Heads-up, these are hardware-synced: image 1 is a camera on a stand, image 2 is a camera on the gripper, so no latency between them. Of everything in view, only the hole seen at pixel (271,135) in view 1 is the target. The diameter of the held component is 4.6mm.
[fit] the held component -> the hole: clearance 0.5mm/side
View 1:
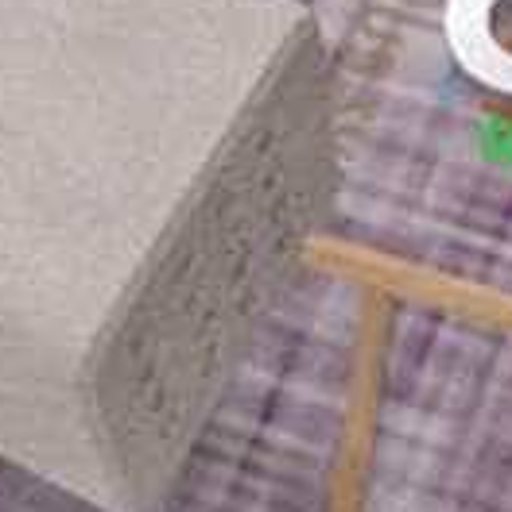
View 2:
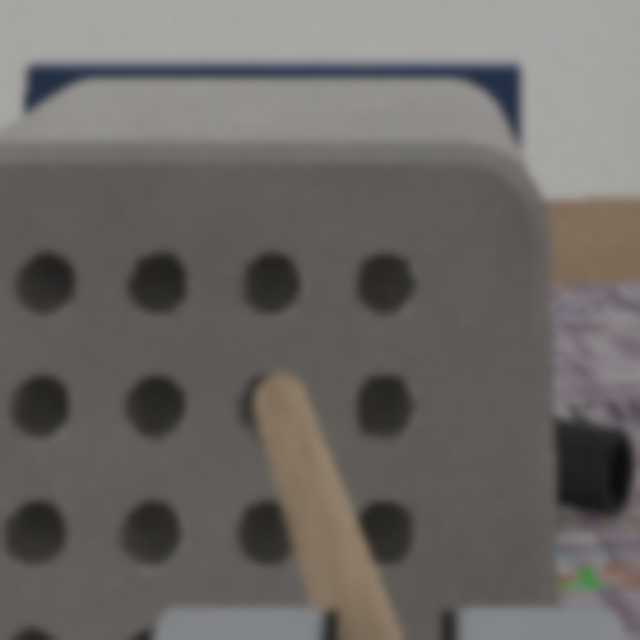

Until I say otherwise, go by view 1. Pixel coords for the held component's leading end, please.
(307, 248)

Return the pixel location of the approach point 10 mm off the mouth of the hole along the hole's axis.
(337, 167)

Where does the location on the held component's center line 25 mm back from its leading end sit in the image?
(487, 306)

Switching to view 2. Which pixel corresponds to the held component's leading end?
(280, 402)

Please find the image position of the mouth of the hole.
(384, 284)

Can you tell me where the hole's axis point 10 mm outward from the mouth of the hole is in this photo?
(384, 309)

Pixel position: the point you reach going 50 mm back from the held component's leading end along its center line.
(354, 620)

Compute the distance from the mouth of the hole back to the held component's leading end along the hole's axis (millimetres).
10 mm

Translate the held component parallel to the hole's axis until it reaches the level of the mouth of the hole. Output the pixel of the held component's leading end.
(286, 371)

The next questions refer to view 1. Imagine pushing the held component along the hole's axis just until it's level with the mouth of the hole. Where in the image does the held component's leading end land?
(240, 215)

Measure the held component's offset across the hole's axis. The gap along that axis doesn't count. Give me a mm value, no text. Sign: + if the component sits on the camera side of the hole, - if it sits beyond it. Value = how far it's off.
-4

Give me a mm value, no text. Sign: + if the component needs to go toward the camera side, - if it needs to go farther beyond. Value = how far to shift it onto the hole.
4

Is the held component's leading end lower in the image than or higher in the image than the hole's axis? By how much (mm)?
lower, 11 mm

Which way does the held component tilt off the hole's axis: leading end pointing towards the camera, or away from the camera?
towards

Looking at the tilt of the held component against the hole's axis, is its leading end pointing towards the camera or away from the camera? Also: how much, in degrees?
towards, 2°

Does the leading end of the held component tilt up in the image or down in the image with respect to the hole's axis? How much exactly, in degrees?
down, 8°

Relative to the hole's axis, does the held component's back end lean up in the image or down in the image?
up
